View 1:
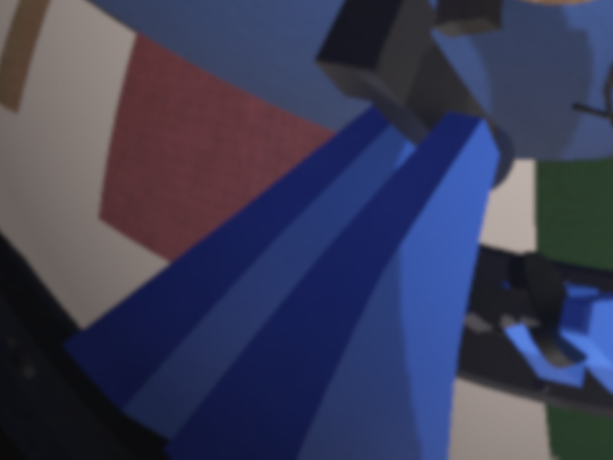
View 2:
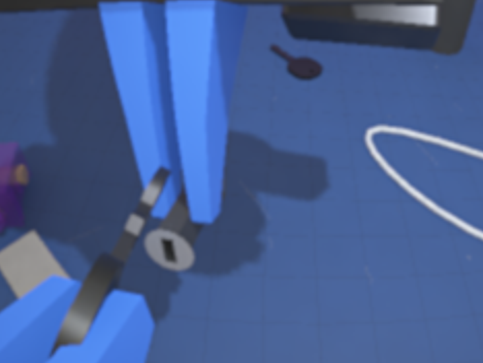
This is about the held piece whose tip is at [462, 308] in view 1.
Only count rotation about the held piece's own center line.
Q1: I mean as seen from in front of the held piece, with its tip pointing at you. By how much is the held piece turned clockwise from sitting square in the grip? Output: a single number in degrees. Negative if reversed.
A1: -30

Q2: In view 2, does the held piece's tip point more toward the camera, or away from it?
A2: Away
